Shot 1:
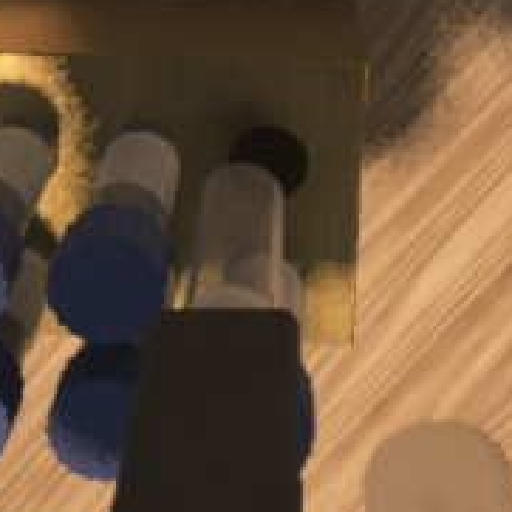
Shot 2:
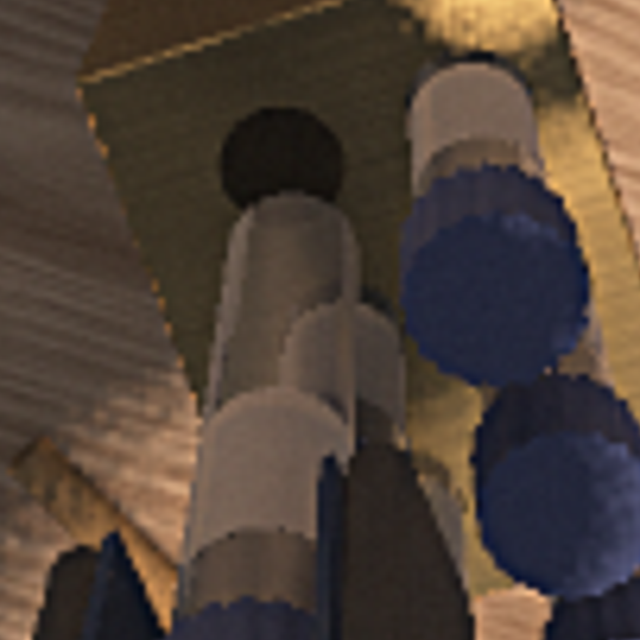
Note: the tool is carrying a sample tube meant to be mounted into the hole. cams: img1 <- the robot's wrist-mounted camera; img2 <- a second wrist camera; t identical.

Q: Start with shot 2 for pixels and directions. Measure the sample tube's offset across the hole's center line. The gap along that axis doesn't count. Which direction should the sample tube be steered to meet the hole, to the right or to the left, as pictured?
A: It should be steered to the left.

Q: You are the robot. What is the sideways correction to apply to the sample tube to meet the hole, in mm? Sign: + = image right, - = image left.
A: -2.1 mm

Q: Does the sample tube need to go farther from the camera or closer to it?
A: Closer to the camera, by 3.4 mm.

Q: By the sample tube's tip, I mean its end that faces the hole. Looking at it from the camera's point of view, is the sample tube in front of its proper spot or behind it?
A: behind
